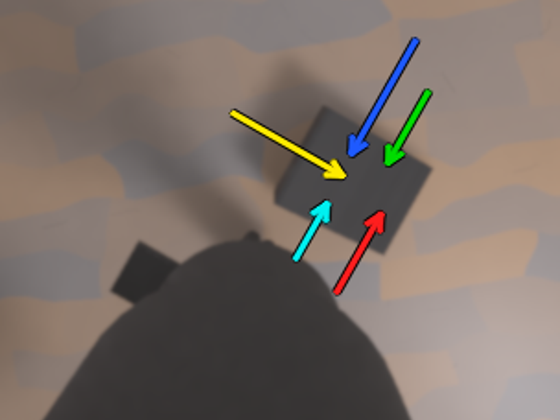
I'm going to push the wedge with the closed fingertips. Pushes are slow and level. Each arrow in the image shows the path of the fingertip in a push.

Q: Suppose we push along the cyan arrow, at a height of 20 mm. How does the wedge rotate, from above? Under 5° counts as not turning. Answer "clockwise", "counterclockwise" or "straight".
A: straight
